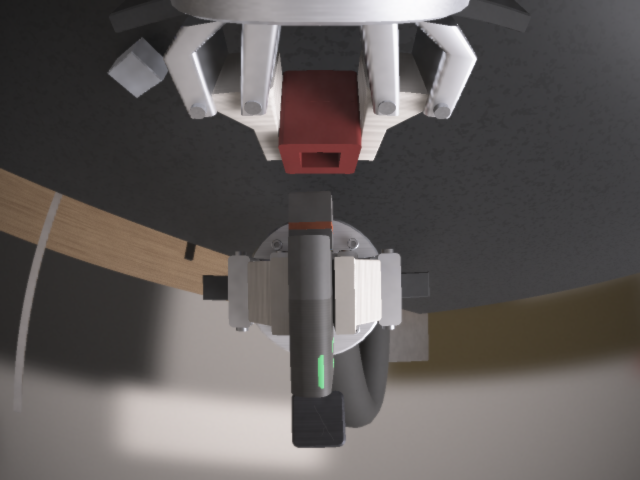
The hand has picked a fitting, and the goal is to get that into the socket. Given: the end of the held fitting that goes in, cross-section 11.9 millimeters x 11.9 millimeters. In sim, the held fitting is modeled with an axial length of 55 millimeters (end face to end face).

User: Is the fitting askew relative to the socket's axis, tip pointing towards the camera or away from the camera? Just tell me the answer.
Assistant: towards
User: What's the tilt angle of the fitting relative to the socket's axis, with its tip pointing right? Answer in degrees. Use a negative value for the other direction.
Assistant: -1
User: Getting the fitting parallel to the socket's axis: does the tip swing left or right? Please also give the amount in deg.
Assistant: 1° right
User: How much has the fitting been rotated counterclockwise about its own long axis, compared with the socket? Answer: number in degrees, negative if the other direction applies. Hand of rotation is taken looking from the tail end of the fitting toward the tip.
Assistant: 4
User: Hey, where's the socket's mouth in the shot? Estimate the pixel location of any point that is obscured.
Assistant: [320, 160]
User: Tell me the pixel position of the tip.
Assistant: [311, 196]
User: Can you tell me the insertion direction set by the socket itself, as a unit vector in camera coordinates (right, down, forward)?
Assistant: [0.00, -0.99, 0.14]
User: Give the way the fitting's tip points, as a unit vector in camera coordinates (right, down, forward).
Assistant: [-0.02, -0.99, 0.11]
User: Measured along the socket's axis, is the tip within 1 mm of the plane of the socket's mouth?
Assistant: no
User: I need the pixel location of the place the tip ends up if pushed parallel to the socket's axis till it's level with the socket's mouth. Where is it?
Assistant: [311, 159]
